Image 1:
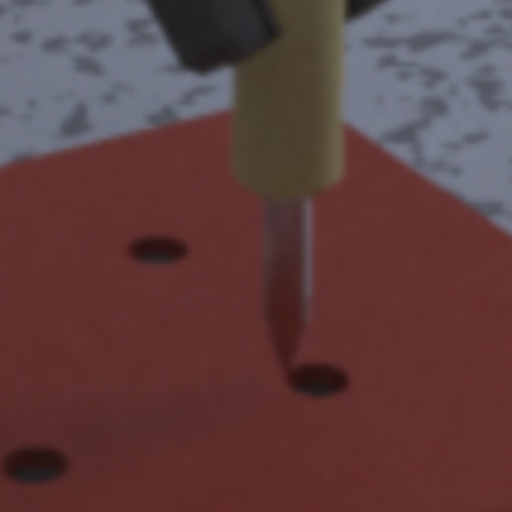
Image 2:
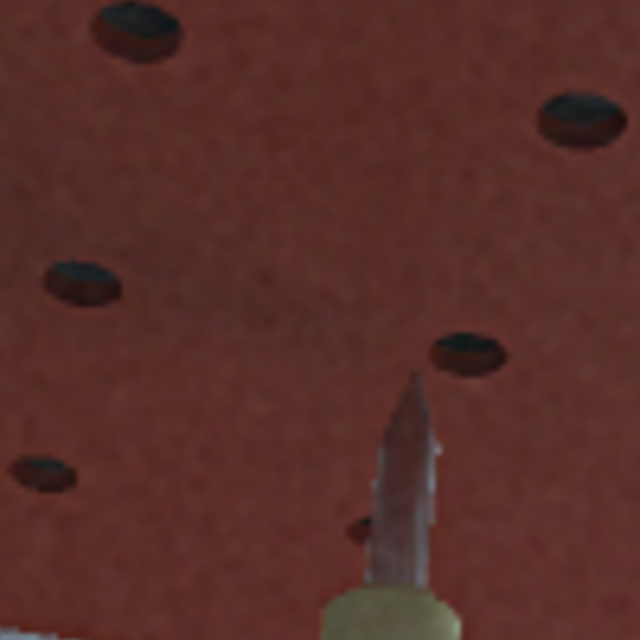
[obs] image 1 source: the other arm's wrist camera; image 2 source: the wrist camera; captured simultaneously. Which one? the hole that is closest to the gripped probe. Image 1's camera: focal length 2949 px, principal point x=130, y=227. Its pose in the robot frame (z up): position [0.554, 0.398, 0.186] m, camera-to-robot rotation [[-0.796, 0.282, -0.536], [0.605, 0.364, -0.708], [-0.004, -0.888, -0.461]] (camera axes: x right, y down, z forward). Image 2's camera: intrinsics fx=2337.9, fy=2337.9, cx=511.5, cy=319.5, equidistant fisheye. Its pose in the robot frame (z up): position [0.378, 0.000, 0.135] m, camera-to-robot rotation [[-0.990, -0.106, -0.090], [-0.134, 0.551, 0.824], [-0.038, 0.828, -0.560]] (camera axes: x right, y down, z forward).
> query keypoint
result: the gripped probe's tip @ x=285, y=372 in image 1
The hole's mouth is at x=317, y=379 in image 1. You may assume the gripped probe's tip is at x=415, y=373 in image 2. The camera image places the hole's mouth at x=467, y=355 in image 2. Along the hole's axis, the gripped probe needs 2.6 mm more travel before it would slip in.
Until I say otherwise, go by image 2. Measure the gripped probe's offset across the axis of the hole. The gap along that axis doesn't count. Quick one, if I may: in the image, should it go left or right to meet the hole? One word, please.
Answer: right
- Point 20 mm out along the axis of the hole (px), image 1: x=322, y=222
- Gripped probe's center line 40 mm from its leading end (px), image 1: x=287, y=47
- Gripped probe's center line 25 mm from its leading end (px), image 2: x=392, y=615
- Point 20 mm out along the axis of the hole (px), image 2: x=456, y=544
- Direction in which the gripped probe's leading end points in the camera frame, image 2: [0.06, -0.83, 0.56]
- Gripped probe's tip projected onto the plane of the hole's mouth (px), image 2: x=417, y=349
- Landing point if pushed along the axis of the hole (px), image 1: x=285, y=392
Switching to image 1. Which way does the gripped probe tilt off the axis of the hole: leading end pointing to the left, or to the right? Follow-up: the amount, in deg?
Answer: Right, 1 degree
